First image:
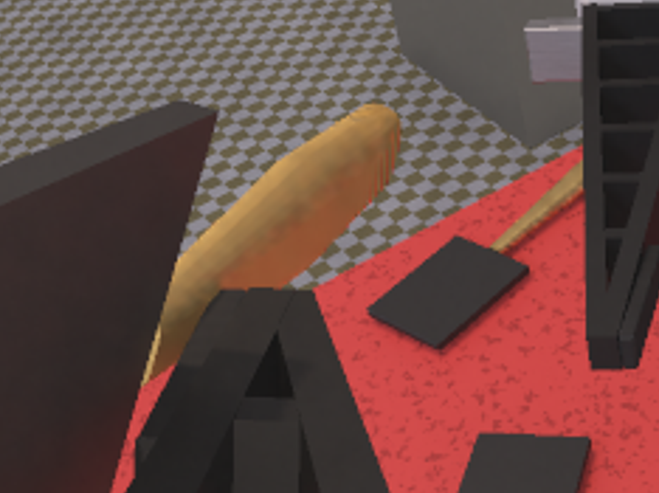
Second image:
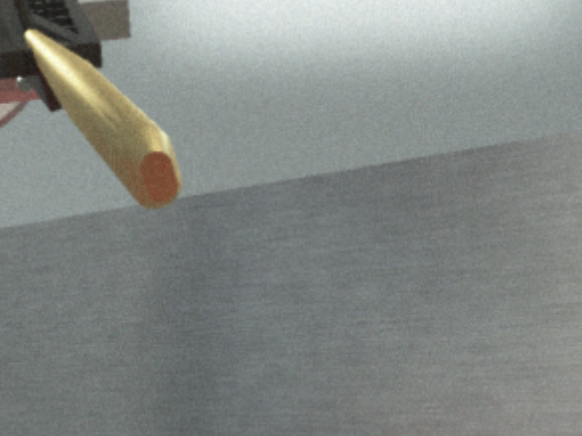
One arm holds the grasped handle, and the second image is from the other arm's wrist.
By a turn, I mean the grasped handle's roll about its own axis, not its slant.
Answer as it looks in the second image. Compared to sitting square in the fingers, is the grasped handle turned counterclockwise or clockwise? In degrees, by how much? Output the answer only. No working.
Counterclockwise, 14°
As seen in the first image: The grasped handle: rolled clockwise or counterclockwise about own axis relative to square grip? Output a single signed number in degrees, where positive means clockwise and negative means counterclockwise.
14
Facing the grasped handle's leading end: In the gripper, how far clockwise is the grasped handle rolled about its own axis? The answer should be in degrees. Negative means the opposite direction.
-14
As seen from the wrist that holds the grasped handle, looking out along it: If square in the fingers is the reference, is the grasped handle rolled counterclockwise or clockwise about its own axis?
Clockwise
